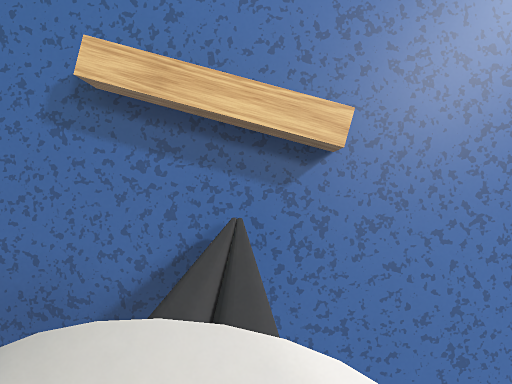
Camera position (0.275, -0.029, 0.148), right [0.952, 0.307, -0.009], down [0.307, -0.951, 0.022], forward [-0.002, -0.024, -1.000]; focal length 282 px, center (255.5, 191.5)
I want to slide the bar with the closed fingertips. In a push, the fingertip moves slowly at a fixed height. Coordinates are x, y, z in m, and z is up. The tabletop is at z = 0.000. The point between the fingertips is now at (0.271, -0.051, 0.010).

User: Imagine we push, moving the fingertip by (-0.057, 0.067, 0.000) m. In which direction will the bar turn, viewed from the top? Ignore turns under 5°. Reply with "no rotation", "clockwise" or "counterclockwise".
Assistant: clockwise

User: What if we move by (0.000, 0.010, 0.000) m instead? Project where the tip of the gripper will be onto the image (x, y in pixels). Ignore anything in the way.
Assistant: (243, 206)
